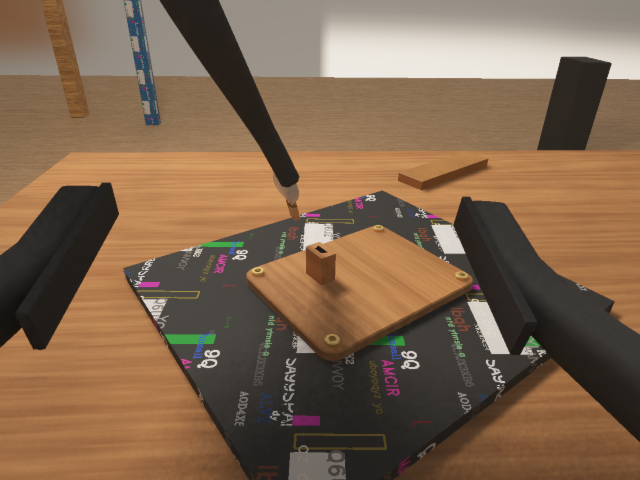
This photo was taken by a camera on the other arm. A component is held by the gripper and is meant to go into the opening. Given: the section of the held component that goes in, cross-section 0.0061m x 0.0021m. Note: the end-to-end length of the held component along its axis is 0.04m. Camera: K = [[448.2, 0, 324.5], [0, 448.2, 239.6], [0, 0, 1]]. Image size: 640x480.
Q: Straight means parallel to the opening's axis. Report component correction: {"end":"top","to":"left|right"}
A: {"end":"top","to":"right"}
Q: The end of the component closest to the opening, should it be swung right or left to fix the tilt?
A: It should be swung left.
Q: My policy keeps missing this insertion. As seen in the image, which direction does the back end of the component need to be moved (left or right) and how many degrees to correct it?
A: Right, 11 degrees
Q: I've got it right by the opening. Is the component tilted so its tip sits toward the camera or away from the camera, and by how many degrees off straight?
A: Tip away from the camera, 16°
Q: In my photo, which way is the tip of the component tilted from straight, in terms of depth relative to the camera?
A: Away from the camera
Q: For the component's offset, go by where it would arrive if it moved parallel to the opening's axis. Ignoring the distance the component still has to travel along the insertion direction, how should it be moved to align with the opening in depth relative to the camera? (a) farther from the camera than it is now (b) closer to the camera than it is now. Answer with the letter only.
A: b
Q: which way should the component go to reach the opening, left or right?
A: right
